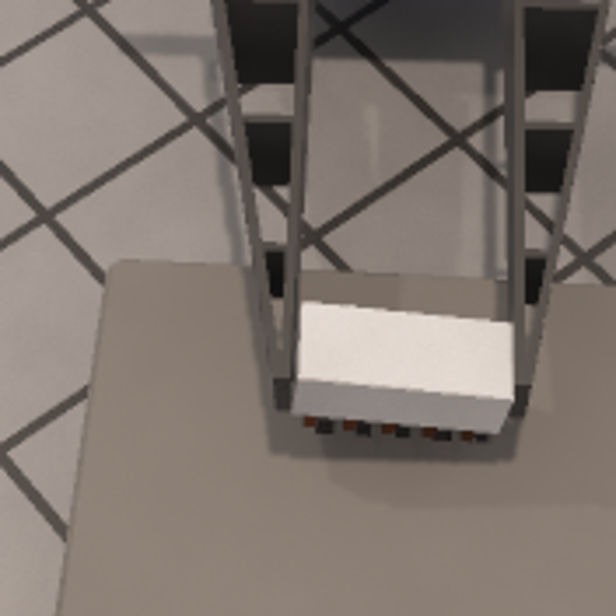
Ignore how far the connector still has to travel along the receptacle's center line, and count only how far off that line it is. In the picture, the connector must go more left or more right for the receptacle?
More right

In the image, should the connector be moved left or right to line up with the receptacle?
Right

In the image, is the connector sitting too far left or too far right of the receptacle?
Left

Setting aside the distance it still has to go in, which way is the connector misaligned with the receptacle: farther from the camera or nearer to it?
Nearer

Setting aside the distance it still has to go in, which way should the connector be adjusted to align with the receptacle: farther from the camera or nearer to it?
Farther

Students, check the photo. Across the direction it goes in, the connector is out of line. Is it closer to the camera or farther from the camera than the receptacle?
Closer

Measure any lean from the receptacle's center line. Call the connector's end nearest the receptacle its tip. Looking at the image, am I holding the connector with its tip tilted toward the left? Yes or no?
Yes

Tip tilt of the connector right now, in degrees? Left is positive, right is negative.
+8°

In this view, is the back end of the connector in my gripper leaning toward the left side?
No
